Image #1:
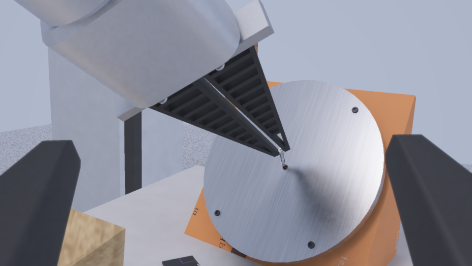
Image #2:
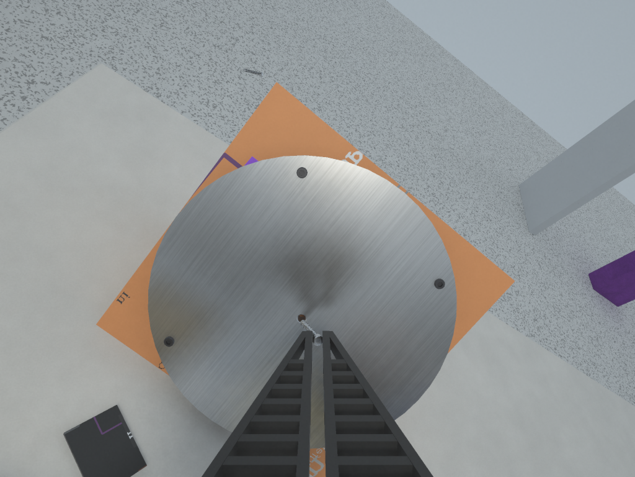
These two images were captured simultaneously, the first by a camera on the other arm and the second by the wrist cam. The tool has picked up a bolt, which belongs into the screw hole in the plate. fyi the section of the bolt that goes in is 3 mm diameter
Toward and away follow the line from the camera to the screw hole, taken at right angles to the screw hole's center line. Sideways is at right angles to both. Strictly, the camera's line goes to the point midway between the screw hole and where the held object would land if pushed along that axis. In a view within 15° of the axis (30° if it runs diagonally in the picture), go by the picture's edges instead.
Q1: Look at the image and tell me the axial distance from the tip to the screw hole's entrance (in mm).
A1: 4.9 mm

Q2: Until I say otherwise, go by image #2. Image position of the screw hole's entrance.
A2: (301, 318)

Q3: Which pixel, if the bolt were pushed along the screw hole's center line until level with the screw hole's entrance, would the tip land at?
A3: (303, 318)

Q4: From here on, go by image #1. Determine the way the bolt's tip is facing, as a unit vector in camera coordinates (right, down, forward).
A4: [0.17, 0.54, 0.82]

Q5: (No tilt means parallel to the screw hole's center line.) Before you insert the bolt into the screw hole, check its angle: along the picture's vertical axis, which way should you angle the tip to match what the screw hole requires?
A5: Up

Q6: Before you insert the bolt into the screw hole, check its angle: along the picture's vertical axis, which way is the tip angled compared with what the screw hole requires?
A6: Down

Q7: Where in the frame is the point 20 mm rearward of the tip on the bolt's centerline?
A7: (281, 151)

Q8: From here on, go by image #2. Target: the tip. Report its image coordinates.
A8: (303, 322)

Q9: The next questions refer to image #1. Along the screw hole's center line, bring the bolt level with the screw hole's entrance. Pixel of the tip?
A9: (285, 166)

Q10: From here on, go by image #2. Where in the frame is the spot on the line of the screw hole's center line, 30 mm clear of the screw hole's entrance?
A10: (299, 346)

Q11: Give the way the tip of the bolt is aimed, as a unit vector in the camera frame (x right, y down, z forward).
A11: [-0.34, -0.18, 0.92]

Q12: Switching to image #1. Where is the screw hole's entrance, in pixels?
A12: (284, 167)

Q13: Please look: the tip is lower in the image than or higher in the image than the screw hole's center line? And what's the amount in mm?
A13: Higher, 0.7 mm

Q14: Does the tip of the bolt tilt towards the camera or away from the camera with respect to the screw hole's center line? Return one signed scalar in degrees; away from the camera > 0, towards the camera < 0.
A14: 9

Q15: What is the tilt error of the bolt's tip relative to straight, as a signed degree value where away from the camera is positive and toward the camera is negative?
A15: +9°

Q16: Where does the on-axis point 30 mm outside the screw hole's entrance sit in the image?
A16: (268, 152)

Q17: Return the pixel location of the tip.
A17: (283, 164)

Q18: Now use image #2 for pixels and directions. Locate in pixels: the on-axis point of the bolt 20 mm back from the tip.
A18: (317, 339)

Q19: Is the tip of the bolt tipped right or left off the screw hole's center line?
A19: Left

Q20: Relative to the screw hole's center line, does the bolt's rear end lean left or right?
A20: Right
